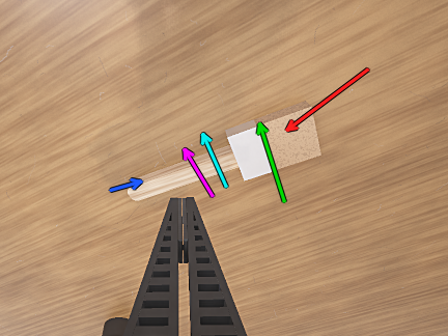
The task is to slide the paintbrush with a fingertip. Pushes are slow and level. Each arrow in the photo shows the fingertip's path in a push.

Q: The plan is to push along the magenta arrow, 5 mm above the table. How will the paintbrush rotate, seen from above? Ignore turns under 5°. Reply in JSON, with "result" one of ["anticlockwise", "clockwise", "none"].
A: {"result": "clockwise"}
